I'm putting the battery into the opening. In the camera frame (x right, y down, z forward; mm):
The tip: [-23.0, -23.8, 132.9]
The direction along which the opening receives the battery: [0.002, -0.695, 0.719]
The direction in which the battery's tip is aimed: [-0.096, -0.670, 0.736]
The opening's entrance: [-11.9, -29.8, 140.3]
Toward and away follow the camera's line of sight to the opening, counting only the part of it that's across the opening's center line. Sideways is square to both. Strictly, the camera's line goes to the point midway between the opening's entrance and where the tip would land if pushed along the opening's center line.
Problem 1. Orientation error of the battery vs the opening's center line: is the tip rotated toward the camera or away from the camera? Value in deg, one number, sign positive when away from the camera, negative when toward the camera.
3
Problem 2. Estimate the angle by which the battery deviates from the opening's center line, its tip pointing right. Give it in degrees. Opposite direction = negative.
-5
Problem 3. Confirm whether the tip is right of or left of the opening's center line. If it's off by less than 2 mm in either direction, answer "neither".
left
